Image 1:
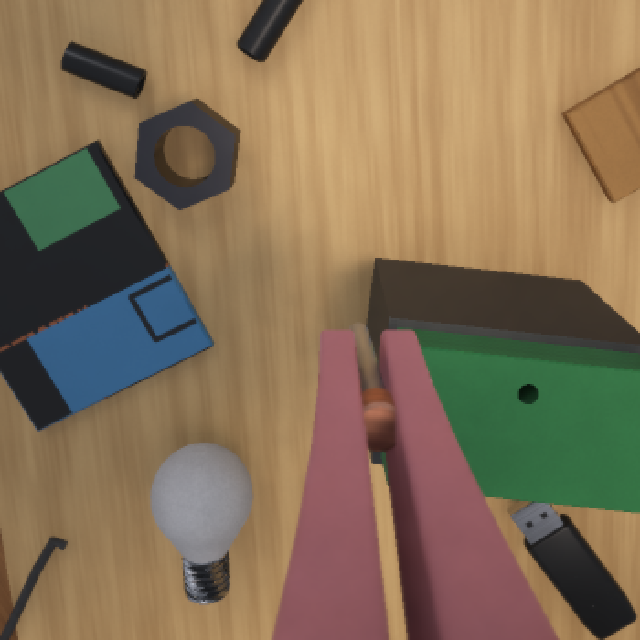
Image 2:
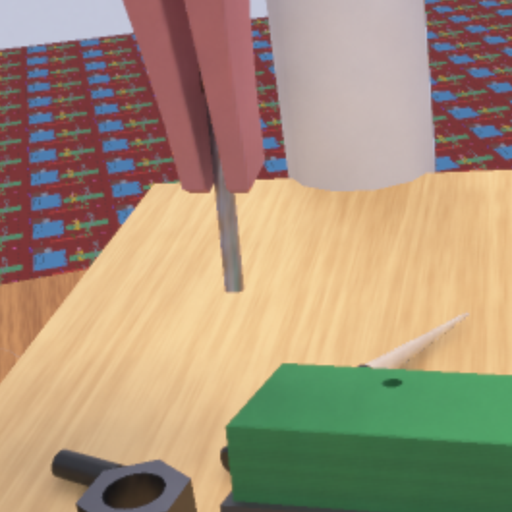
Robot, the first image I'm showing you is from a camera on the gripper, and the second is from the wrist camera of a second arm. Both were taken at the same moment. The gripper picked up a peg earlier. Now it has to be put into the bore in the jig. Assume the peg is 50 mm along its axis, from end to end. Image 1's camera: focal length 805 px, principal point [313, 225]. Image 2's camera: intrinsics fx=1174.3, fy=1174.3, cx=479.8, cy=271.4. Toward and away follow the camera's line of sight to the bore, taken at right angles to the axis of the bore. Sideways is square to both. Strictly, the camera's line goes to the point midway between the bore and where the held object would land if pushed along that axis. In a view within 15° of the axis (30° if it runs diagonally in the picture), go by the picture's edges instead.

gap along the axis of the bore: 14.3 mm
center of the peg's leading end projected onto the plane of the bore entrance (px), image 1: [354, 316]

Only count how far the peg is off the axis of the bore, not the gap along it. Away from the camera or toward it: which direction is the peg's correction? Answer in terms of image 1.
Away from the camera.

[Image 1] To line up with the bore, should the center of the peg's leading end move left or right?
right

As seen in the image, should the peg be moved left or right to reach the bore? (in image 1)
Right
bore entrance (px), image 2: [392, 383]
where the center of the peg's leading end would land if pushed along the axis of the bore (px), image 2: [240, 351]
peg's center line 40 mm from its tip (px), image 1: [373, 403]
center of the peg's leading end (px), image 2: [234, 289]
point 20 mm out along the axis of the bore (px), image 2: [387, 290]

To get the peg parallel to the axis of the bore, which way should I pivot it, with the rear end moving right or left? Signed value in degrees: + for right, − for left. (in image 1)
0

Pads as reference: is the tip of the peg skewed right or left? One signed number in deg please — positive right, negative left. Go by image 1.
0
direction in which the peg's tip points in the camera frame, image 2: [0.03, 0.95, 0.32]
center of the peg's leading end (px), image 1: [358, 333]
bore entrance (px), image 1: [528, 394]
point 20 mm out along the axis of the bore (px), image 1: [557, 428]

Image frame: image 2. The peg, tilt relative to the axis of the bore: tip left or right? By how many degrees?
0 degrees
